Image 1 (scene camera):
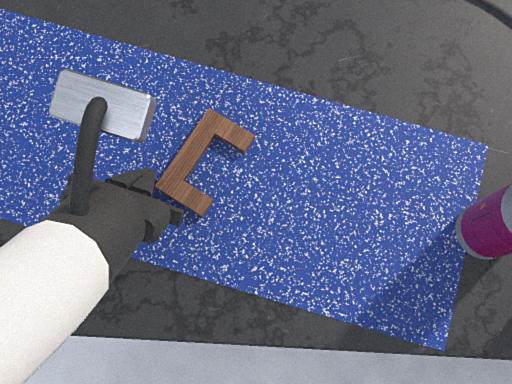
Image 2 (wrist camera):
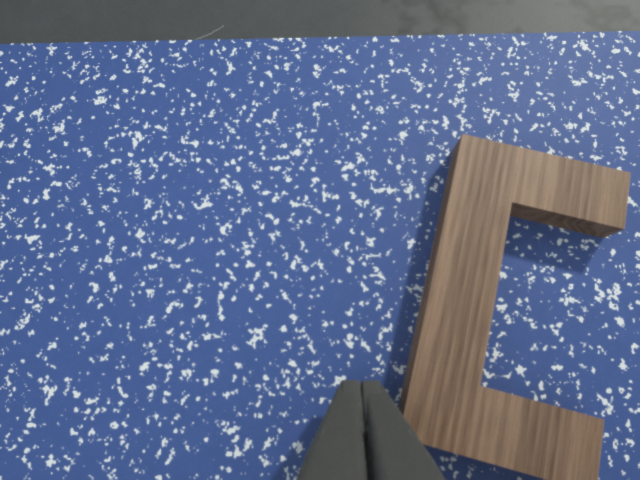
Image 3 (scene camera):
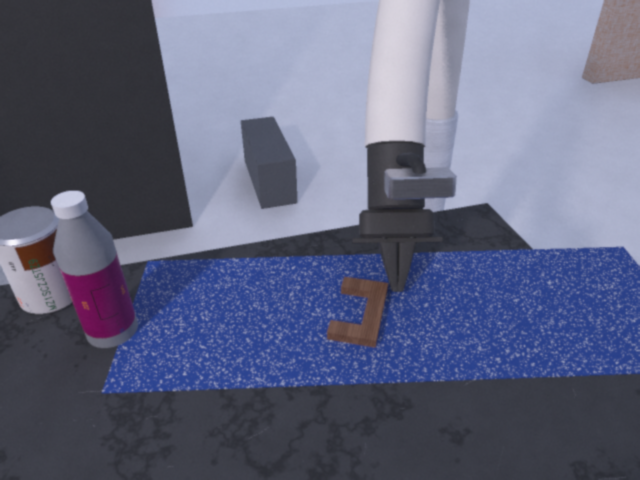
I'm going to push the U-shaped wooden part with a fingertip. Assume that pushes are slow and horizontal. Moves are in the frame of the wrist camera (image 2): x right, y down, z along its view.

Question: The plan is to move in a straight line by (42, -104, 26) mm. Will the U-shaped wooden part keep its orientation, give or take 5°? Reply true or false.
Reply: true
